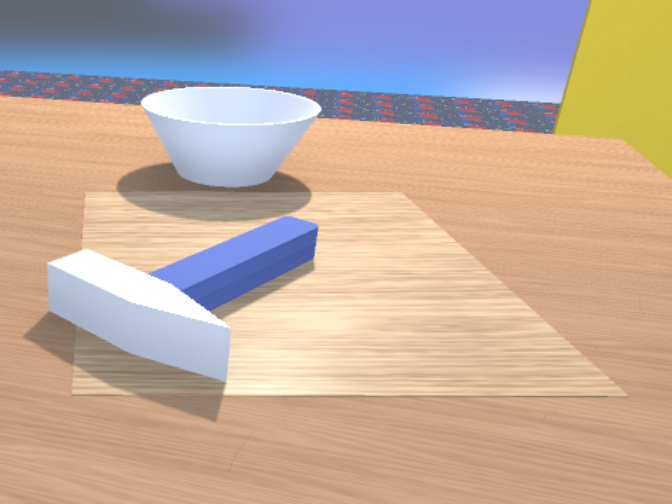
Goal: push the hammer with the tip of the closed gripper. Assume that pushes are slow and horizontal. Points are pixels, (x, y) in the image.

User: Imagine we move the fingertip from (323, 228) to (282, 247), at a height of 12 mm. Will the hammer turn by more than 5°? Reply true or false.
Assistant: false
